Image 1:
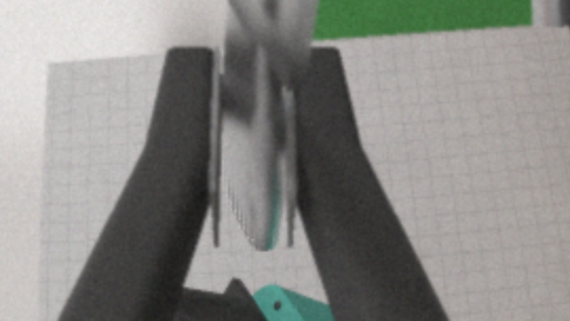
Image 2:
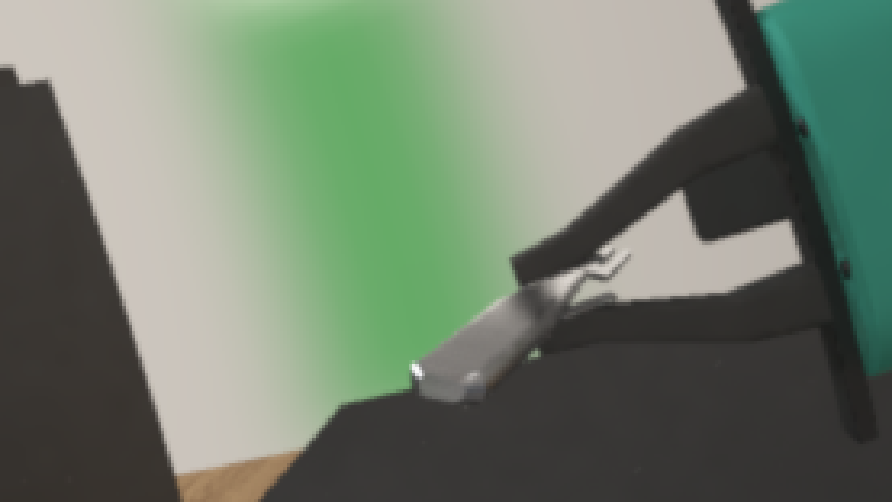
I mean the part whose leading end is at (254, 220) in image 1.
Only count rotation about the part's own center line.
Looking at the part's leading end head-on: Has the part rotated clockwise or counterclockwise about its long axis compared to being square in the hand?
Clockwise
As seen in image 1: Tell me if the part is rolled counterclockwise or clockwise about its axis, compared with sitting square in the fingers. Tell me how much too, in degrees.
28° counterclockwise
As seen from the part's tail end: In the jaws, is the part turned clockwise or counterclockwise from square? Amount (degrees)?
28° counterclockwise
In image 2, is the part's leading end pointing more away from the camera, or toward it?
Toward
